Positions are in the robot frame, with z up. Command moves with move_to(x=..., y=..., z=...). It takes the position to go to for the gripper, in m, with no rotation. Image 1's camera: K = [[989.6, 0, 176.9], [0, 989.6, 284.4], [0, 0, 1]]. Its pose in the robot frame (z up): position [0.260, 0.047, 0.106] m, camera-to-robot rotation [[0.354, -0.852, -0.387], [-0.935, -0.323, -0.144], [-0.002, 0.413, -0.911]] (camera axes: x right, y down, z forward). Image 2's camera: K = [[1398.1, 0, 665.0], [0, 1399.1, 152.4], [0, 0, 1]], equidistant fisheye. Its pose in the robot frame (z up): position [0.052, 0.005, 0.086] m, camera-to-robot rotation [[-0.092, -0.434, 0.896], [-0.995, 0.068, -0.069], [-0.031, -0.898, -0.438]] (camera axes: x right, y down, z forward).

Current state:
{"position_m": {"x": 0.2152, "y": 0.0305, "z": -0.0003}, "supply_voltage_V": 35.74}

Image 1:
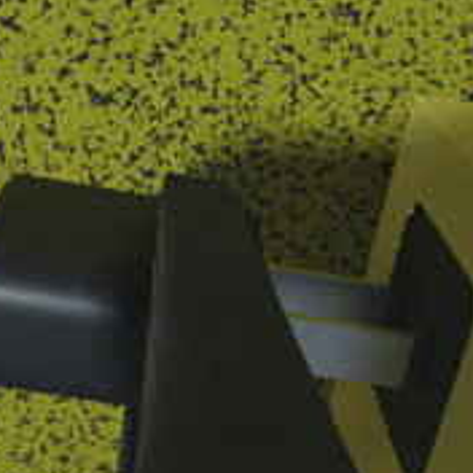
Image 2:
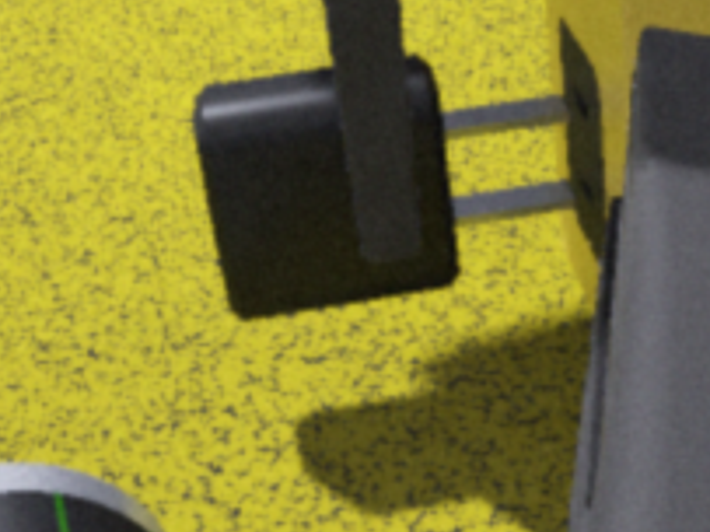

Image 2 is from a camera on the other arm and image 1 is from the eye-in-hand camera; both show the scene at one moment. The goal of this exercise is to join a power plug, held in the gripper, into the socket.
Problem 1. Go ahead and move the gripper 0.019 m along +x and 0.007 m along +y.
move_to(x=0.2342, y=0.0375, z=-0.0003)
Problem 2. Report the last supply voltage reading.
35.74 V
